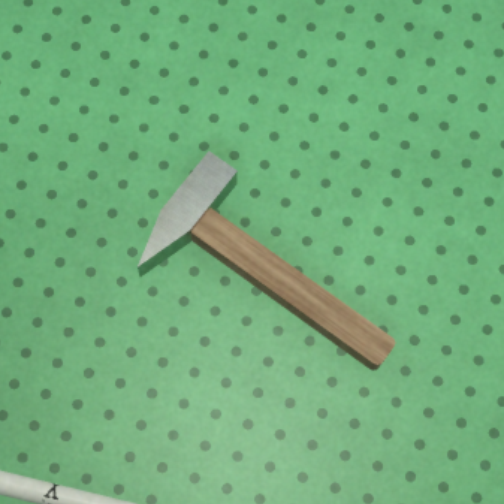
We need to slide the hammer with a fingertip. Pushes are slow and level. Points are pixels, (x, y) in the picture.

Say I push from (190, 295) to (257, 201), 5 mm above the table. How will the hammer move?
It slides, and turns counterclockwise by about 55° (seen from above).

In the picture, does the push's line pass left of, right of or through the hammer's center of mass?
Right of it

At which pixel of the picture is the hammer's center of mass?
(199, 217)
